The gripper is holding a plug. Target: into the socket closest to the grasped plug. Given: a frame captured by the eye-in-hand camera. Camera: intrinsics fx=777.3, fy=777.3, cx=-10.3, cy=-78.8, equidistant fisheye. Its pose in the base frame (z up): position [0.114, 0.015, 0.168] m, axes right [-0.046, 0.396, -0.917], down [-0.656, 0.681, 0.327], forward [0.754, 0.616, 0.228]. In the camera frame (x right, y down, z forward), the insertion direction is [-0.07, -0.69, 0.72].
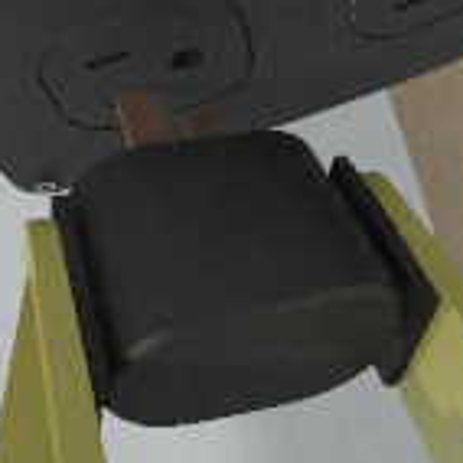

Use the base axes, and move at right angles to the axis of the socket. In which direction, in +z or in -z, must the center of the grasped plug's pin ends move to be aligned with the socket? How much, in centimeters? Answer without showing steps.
-z, 0.1 cm

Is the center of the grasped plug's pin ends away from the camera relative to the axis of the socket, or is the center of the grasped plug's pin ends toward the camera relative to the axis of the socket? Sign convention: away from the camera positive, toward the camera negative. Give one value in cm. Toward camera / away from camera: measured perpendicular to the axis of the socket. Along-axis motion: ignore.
0.6

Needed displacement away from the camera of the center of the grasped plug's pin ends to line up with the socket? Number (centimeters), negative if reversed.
-0.6

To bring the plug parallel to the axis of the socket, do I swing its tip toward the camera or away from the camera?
Toward

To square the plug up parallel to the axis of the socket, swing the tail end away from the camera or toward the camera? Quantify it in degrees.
Away, 21°

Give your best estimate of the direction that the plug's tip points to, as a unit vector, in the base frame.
[0.95, 0.28, 0.15]

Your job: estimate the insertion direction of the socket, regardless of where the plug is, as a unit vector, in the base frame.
[1.00, -0.06, 0.00]

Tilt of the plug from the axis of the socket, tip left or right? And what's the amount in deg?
Left, 6°

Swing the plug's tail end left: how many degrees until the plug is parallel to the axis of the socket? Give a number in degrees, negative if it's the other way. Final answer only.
6

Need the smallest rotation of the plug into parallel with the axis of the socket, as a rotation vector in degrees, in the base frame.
[0, 9, -20]

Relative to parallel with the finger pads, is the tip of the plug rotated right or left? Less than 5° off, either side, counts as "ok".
ok

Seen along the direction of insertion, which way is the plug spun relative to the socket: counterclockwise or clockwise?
It's spun clockwise.

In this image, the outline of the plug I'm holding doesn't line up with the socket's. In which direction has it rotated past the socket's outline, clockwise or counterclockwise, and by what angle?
Clockwise, 23°.

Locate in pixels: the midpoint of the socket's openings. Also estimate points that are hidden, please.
(150, 70)

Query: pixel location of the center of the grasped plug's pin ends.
(163, 125)

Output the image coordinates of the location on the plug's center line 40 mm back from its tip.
(244, 322)

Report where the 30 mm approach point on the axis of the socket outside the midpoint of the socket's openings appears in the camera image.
(190, 248)

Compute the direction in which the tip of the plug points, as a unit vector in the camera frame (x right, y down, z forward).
[-0.07, -0.38, 0.92]

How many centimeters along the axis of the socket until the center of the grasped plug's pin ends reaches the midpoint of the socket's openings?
0.7 cm

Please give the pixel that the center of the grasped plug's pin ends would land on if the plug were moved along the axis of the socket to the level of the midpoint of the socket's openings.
(155, 90)

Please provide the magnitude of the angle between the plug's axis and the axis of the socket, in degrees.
21°
